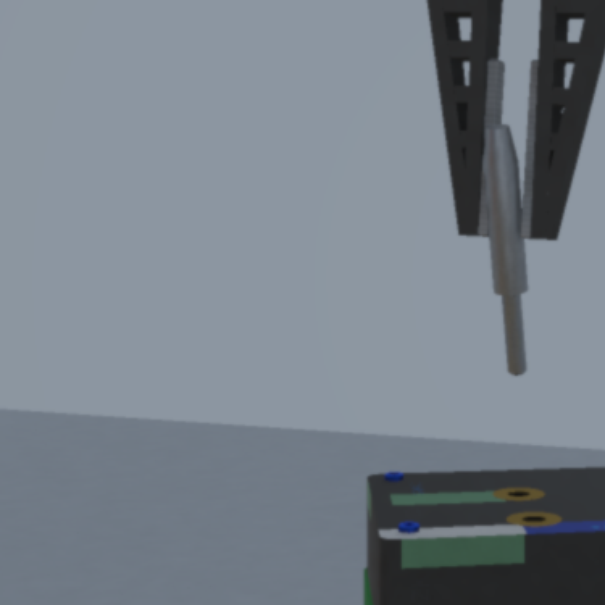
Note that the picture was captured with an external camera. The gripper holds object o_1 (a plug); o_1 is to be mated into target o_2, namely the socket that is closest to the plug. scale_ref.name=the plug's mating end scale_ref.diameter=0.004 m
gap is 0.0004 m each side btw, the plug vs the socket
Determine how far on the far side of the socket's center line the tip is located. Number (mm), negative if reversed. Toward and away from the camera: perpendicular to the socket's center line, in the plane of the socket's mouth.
2.7
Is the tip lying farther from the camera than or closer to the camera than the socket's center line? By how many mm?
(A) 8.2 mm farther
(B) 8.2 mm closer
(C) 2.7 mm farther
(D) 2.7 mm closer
C
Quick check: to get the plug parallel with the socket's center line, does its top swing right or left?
right
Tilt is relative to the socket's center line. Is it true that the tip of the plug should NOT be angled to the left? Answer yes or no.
no
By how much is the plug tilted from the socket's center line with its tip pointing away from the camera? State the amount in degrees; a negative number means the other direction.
12
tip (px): (517, 373)
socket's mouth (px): (518, 494)
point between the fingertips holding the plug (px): (507, 237)
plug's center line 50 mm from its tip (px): (498, 135)
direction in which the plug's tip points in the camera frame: [0.05, 0.95, 0.31]
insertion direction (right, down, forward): [-0.02, 0.99, 0.10]
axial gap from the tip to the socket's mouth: 24.8 mm
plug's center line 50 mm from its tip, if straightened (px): (520, 129)
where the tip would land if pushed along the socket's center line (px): (515, 491)
